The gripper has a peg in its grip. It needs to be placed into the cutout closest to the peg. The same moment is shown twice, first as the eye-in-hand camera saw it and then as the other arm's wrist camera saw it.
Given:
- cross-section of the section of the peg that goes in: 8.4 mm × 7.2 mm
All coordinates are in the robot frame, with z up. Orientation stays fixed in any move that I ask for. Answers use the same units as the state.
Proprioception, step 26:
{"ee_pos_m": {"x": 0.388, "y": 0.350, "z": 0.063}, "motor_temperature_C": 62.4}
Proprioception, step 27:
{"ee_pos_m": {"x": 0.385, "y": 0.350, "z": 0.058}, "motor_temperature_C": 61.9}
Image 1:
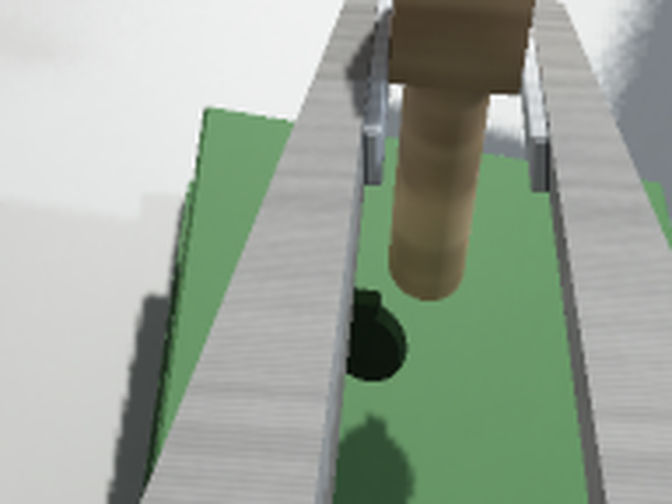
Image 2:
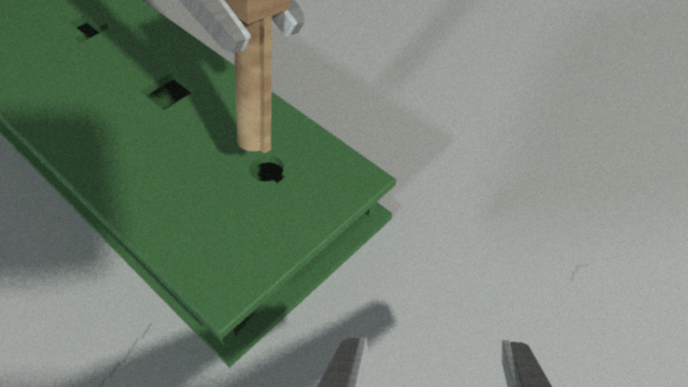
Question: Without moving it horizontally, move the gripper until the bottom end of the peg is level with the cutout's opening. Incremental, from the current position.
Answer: {"x": 0.000, "y": 0.000, "z": -0.013}
